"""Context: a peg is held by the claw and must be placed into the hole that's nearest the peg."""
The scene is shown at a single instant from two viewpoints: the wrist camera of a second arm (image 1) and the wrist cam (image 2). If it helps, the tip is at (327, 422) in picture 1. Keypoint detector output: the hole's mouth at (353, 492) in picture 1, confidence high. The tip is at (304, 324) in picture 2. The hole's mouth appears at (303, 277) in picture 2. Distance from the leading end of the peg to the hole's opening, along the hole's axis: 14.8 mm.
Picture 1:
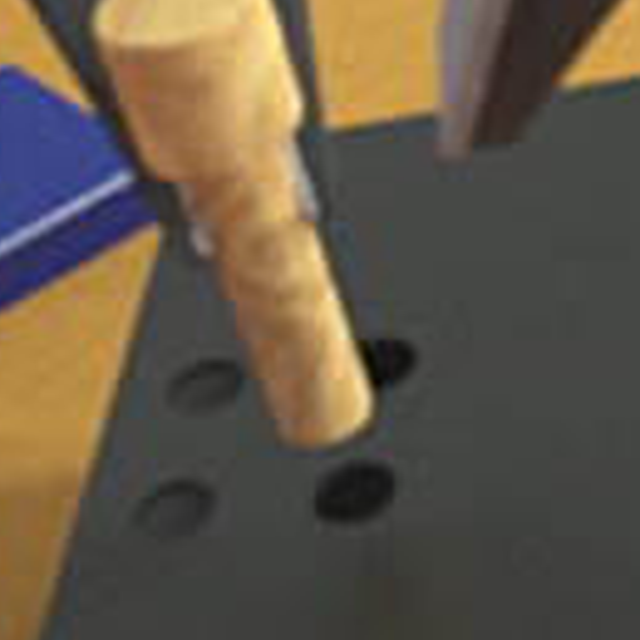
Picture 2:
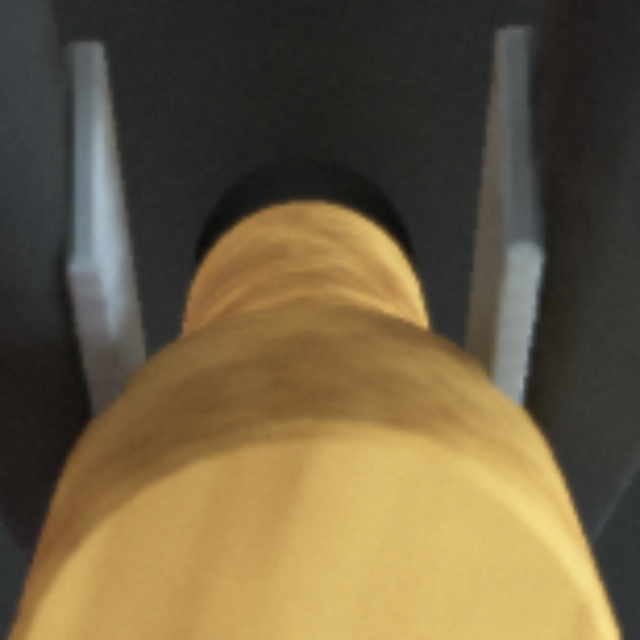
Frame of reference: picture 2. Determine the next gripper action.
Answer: It's lined up and straight, so slide it straight in.
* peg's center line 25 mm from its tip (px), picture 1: (280, 291)
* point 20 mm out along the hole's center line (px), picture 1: (318, 396)
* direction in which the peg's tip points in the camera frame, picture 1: [0.32, 0.66, 0.68]
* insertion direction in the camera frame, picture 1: [0.32, 0.66, 0.68]
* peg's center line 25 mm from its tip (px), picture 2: (306, 425)
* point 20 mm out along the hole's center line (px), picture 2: (305, 342)
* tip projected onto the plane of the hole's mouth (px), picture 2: (303, 277)
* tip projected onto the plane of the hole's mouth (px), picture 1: (353, 492)
